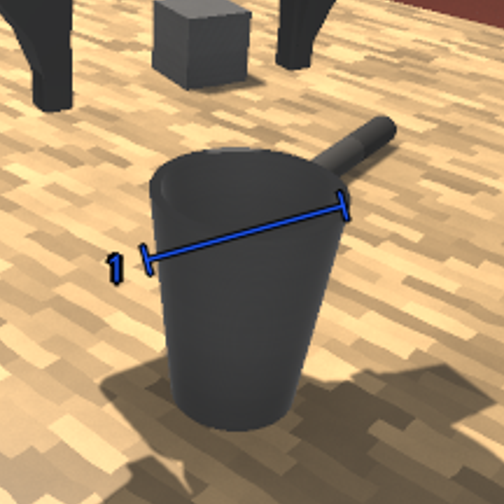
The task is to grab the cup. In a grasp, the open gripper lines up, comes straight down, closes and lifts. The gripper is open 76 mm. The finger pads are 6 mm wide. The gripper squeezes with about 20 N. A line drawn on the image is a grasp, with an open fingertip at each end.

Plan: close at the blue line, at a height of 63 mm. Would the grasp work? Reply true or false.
true
